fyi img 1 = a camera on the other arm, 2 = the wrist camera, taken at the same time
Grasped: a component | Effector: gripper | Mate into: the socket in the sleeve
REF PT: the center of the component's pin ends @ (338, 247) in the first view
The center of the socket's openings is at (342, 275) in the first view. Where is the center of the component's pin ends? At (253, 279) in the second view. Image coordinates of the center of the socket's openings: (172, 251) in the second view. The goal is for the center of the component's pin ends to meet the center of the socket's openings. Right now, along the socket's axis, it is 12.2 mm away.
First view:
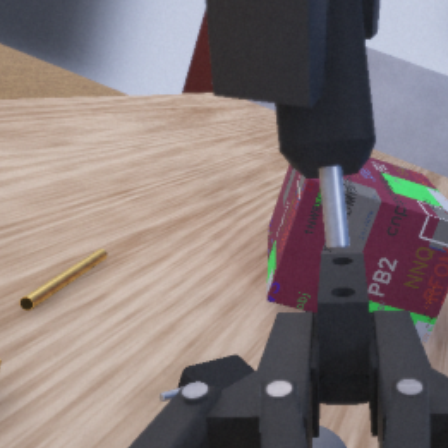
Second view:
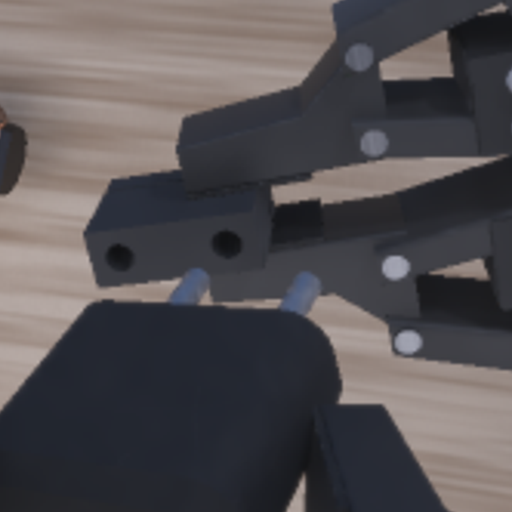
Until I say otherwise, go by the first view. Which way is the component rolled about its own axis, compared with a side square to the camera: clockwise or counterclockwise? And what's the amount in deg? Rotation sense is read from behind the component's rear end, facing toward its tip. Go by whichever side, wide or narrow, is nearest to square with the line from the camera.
0 degrees
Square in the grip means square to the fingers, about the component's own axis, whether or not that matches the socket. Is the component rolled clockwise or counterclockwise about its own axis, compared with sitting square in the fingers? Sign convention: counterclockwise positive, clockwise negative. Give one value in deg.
18
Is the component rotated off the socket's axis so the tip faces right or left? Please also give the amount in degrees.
5 degrees right
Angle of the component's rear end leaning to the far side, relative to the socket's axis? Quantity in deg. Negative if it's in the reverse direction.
18
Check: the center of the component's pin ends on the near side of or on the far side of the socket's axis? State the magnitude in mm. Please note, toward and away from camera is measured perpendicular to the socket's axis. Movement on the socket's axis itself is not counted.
15.0 mm to the near side
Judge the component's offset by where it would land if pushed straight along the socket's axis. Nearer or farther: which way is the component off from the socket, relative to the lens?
Nearer
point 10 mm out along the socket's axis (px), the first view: (341, 234)
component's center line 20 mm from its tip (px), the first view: (328, 150)
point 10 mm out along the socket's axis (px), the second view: (162, 279)
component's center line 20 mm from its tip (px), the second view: (201, 359)
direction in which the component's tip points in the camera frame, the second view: [0.44, -0.48, 0.76]
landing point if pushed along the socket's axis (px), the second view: (260, 244)
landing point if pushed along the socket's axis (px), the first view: (339, 302)
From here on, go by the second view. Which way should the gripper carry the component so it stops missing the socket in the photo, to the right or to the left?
It should carry it to the left.
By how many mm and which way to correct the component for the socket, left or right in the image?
13.9 mm left
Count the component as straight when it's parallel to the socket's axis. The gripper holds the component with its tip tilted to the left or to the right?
The tip is tilted to the right.
